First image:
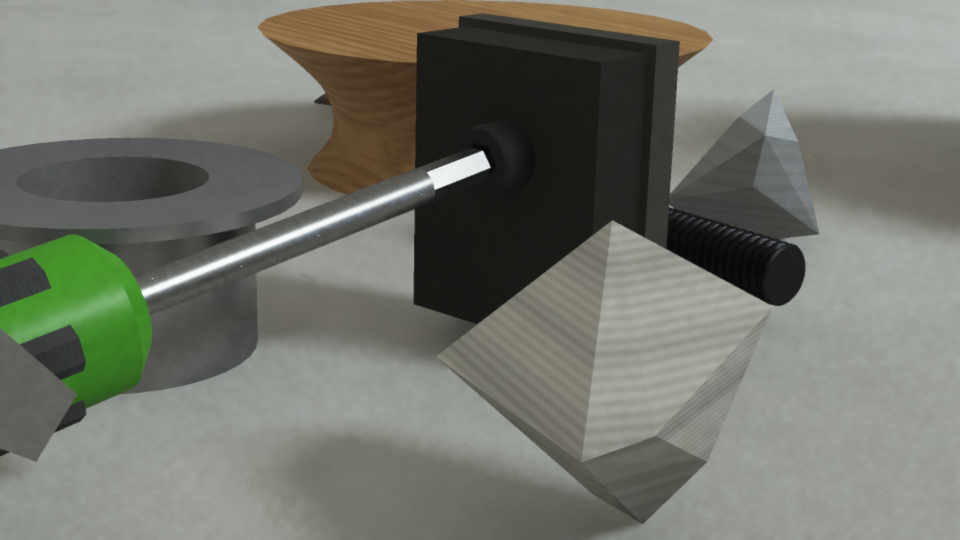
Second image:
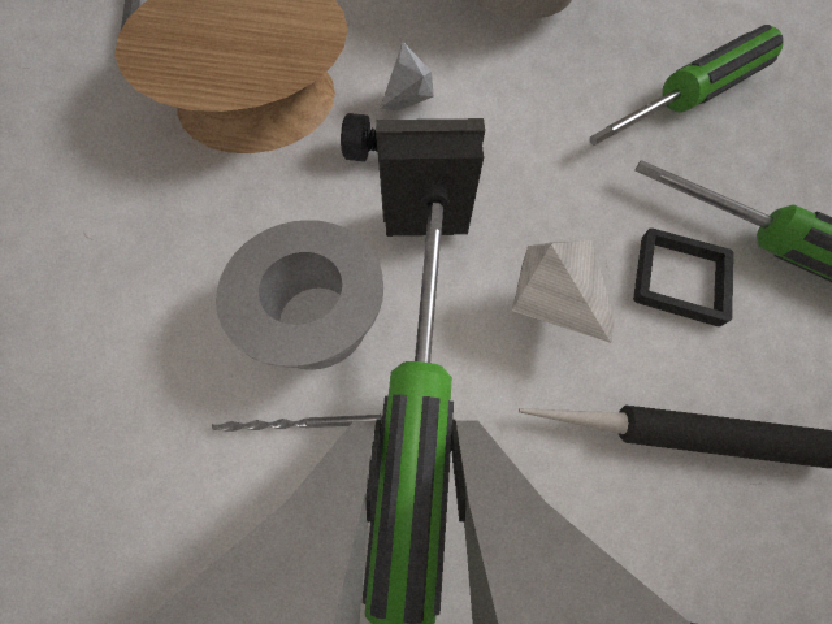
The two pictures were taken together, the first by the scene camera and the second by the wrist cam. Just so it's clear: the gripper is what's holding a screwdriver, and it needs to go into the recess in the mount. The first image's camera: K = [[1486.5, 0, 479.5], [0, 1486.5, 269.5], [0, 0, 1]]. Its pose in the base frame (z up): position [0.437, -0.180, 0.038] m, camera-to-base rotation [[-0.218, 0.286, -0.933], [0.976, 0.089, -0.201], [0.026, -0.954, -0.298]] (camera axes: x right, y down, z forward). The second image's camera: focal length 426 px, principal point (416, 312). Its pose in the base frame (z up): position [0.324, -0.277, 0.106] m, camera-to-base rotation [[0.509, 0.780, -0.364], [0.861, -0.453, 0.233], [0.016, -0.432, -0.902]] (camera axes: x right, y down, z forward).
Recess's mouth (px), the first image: (479, 162)
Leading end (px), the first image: (479, 163)
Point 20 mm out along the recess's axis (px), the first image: (374, 187)
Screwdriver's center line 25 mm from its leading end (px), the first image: (330, 222)
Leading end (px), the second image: (436, 205)
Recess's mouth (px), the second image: (434, 204)
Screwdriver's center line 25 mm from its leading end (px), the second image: (430, 274)
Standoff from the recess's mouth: 1 mm
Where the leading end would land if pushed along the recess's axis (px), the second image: (436, 204)
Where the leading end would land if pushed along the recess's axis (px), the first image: (482, 162)
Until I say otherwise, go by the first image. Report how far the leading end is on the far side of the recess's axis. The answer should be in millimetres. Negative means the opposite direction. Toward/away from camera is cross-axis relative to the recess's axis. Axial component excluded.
-1
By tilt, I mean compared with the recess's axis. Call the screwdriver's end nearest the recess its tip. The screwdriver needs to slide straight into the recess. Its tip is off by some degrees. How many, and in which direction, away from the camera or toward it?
10 degrees, toward the camera.
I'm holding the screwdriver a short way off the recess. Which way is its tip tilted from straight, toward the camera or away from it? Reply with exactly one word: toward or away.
toward
